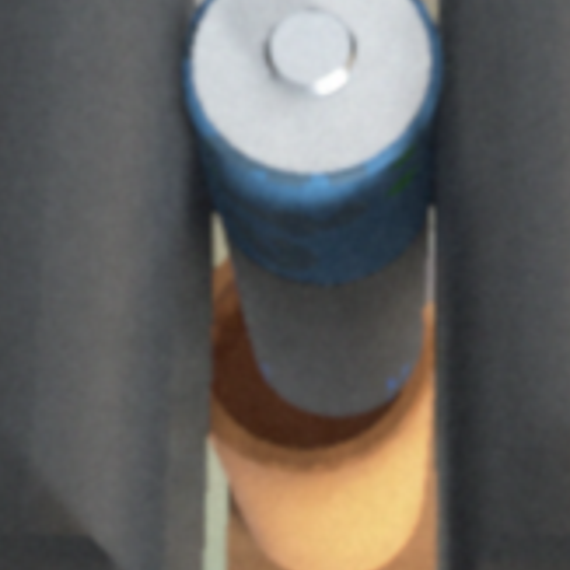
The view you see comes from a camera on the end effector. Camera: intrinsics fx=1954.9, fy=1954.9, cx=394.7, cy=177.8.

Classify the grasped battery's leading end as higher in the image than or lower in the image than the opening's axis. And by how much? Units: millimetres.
0 mm
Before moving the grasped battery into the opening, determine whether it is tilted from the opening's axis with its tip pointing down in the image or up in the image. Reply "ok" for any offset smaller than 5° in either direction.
ok
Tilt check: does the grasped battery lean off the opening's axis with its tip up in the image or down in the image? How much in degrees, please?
0°
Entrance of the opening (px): (307, 346)
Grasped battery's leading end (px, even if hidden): (338, 332)
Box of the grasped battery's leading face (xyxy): [256, 254, 419, 413]
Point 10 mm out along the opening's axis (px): (300, 304)
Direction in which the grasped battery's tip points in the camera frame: [0.00, 0.32, 0.95]
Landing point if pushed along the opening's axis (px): (339, 341)
